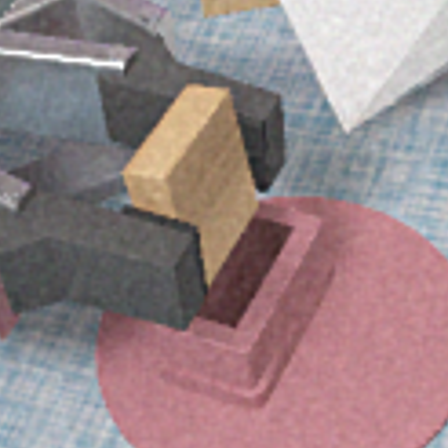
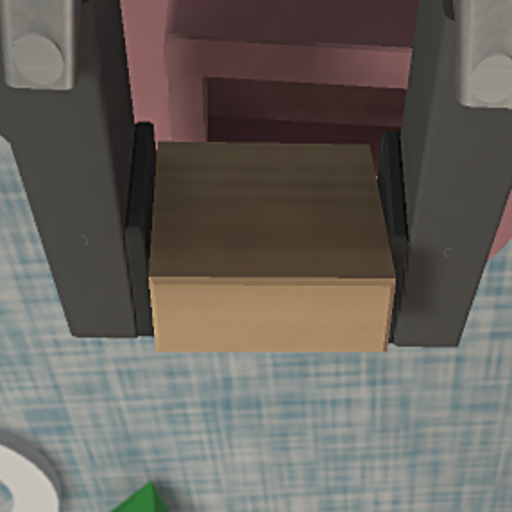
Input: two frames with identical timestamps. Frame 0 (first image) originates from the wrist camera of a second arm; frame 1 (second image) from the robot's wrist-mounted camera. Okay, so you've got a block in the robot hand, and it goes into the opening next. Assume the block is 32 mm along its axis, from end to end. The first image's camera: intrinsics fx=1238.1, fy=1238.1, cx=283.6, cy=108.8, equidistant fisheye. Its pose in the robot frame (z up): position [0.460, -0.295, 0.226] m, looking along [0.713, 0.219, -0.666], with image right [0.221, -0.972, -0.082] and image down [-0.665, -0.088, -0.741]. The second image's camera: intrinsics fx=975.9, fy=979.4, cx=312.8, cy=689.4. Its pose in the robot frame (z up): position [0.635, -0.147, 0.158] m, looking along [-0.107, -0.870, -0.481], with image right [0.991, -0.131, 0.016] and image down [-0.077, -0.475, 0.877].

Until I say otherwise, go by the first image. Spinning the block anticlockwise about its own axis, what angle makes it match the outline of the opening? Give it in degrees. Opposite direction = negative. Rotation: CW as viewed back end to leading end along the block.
-1
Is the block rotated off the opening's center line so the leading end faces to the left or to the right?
right
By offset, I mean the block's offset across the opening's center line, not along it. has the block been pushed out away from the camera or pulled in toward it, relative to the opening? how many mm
pulled in toward the camera, 4.9 mm
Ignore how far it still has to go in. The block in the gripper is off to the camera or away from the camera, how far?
To the camera, 4.9 mm.
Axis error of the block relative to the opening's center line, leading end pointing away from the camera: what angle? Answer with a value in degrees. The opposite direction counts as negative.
-6
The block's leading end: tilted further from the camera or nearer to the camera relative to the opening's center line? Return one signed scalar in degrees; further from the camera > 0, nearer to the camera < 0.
-6
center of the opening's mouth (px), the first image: (239, 268)
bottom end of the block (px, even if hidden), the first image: (212, 247)
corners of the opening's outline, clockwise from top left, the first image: (243, 213), (295, 227), (236, 328), (181, 311)
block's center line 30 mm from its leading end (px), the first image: (178, 135)
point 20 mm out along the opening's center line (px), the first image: (229, 205)
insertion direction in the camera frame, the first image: [0.08, 0.74, 0.67]
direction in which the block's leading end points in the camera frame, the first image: [0.18, 0.79, 0.59]
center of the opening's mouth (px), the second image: (312, 129)
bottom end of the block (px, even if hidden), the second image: (264, 177)
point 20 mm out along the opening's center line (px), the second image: (315, 221)
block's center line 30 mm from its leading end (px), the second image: (272, 308)
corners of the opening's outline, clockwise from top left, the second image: (202, 76), (427, 89), (413, 178), (205, 167)
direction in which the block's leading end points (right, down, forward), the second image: [-0.06, -0.81, 0.59]
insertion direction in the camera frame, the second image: [-0.02, -0.88, 0.48]
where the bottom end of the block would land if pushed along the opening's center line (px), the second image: (264, 116)
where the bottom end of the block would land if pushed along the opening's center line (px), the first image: (220, 289)
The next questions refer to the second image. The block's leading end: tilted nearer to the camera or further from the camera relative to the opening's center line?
further
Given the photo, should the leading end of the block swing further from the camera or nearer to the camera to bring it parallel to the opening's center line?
nearer
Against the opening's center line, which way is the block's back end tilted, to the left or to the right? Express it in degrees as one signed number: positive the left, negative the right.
-3
